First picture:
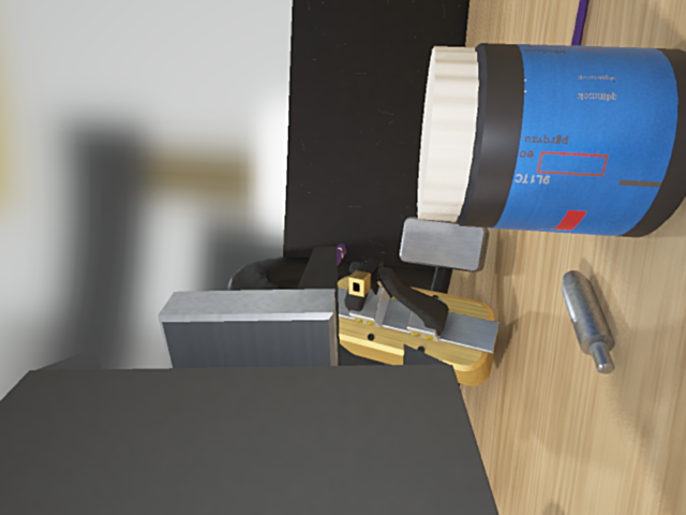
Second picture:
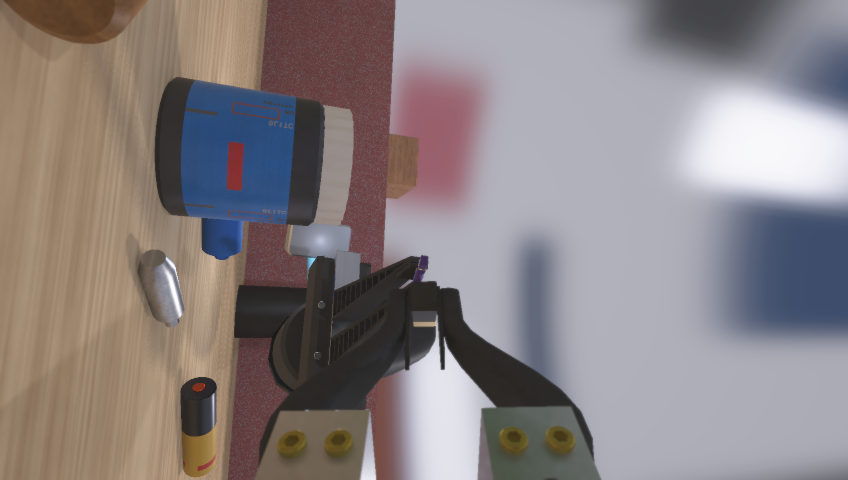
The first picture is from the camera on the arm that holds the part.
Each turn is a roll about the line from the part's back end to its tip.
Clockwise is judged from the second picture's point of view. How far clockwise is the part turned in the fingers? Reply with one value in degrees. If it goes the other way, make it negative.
8

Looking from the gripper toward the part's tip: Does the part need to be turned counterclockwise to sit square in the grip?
no

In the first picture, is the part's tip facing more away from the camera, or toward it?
away
